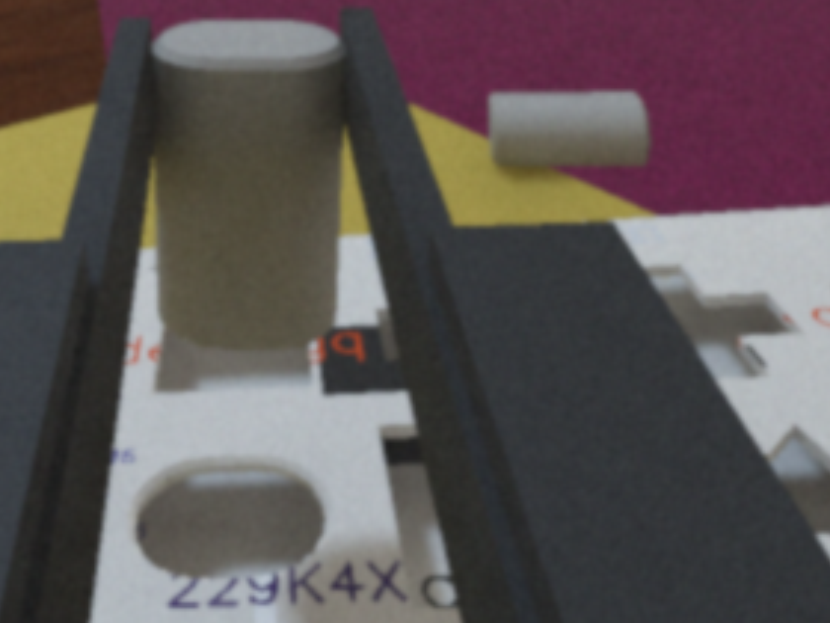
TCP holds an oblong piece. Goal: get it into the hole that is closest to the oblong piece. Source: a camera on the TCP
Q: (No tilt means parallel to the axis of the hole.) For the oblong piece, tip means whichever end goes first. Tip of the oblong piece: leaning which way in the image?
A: Left
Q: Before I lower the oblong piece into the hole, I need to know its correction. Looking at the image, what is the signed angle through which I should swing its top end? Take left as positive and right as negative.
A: 5°
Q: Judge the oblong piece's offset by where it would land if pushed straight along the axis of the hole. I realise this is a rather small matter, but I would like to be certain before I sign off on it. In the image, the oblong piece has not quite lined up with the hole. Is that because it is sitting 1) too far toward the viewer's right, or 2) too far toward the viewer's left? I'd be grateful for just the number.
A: 1
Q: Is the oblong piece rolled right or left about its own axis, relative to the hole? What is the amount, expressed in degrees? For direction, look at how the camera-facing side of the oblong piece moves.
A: Right, 1 degree
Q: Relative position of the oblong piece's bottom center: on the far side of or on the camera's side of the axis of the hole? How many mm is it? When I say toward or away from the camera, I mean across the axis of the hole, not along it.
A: 0 mm
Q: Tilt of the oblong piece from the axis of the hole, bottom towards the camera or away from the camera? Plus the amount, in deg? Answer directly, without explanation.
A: Away, 1 degree
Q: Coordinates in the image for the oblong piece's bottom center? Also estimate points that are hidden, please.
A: x=246, y=315
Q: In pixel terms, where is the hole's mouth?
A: x=228, y=512
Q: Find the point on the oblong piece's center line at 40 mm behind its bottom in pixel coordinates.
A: x=248, y=52
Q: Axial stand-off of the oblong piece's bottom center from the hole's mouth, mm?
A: 34 mm
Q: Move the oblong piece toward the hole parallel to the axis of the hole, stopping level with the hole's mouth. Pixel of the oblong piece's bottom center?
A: x=265, y=507
